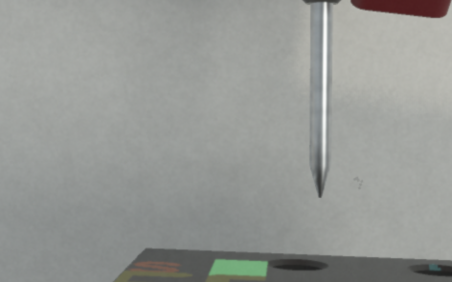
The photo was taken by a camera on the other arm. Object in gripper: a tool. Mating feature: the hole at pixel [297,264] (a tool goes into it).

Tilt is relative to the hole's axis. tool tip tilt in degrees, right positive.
2
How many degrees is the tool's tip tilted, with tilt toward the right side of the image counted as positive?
2°
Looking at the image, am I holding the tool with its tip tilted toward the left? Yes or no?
No
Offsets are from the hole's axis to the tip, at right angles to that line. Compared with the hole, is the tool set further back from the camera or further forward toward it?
Further back
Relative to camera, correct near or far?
Near
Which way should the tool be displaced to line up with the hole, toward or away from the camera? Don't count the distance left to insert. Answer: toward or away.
toward
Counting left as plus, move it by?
2 mm
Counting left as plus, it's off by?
-2 mm
